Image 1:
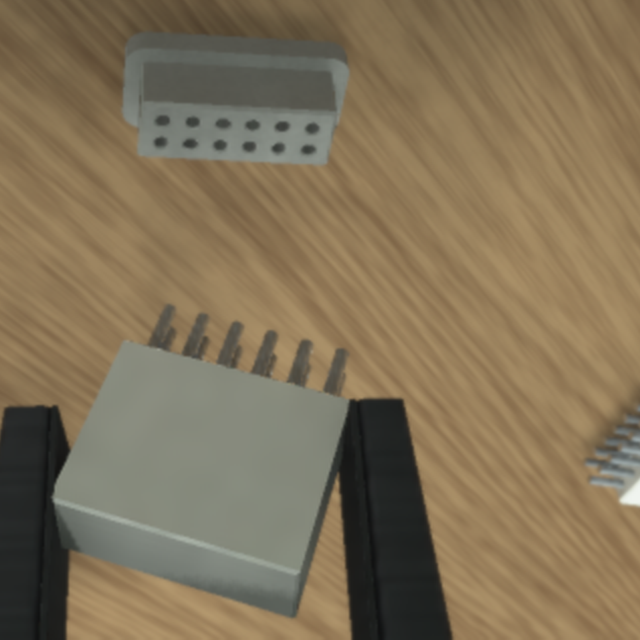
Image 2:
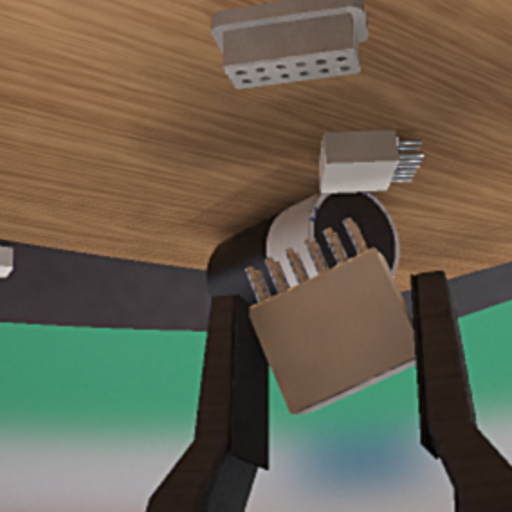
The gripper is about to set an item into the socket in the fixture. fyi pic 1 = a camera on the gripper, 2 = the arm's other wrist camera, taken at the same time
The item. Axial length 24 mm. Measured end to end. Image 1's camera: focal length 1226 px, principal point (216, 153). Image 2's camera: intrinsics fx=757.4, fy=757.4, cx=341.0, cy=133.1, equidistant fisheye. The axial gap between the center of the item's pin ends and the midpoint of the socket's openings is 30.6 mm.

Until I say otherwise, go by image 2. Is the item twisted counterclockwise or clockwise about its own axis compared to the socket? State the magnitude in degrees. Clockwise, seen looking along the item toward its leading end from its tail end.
Counterclockwise, 5.5 degrees
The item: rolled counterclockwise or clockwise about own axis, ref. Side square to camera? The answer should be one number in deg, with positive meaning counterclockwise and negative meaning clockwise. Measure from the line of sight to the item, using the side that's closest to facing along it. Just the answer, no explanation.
10.4
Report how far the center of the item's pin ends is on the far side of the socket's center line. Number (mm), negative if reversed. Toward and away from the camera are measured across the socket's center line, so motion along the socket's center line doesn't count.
1.8
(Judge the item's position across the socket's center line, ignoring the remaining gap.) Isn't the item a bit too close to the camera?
No
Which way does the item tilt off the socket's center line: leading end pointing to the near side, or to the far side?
Far side
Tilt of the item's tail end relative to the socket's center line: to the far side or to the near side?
Near side
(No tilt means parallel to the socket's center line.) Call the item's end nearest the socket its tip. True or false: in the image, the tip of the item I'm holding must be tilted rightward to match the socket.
True
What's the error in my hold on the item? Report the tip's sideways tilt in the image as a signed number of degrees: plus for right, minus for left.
-19.1°
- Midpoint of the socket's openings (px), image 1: (236, 136)
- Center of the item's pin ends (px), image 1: (254, 341)
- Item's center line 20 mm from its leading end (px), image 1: (188, 515)
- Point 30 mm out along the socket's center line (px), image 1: (247, 346)
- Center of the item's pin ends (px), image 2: (300, 246)
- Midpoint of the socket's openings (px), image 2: (292, 71)
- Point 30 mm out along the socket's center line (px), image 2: (301, 240)
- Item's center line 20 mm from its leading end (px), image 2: (350, 360)
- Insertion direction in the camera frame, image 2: [-0.07, -0.92, 0.39]
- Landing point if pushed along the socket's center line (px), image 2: (291, 75)
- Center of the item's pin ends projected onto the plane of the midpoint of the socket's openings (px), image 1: (242, 126)
